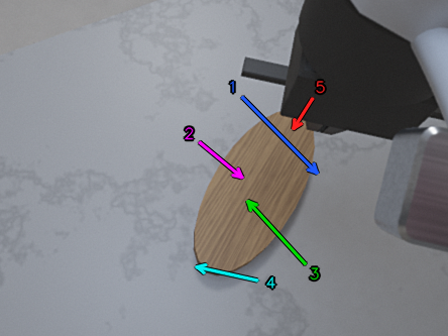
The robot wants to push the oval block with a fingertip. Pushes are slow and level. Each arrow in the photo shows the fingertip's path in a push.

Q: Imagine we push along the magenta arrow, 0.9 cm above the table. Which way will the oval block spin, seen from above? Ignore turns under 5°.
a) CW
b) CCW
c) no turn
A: c
